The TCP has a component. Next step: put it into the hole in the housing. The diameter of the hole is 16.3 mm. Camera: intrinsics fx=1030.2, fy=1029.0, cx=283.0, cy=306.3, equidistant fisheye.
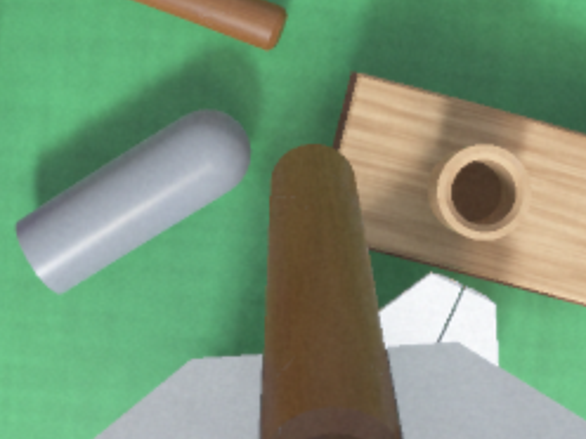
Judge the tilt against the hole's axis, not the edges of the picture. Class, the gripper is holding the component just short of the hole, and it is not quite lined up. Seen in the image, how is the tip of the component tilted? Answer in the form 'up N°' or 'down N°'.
up 20°
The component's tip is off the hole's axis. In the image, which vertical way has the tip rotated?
Up
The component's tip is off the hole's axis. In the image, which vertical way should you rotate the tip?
Down
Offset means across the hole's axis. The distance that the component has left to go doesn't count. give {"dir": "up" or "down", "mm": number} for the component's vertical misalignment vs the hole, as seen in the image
{"dir": "up", "mm": 2.7}
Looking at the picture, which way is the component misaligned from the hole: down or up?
Up
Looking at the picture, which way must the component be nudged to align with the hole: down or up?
Down
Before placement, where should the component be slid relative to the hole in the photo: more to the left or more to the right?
It should be slid more to the right.
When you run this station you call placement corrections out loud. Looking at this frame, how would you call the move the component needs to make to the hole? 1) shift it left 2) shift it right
2
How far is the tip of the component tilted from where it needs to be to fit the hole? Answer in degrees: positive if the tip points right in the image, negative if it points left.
-2°
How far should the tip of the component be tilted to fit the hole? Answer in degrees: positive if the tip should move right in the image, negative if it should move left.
+2°
